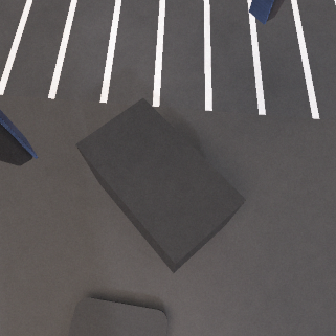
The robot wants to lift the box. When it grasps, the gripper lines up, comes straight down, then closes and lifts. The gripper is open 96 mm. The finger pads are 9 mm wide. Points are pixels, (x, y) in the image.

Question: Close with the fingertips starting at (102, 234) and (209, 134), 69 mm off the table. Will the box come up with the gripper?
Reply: Yes
